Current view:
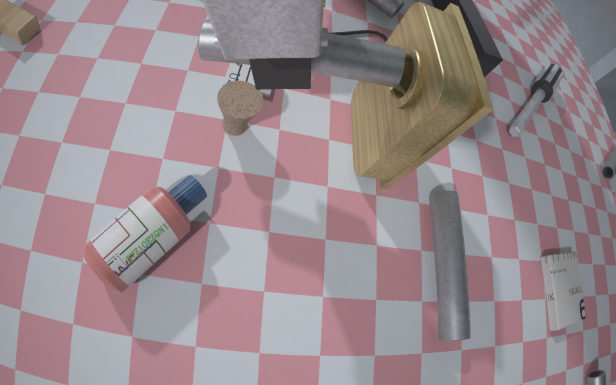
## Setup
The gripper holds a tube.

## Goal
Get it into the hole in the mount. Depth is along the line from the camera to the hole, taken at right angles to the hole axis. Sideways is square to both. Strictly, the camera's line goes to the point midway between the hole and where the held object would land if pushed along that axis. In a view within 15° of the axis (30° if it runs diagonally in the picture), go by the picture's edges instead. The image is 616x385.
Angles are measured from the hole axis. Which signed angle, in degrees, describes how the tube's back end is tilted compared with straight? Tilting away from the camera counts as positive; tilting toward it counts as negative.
+11°
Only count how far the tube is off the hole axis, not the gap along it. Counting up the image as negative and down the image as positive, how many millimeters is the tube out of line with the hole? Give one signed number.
-2.8 mm
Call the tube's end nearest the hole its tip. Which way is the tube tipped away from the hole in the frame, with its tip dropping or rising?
rising
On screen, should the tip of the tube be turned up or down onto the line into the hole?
down
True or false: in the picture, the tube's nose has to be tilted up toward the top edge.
False
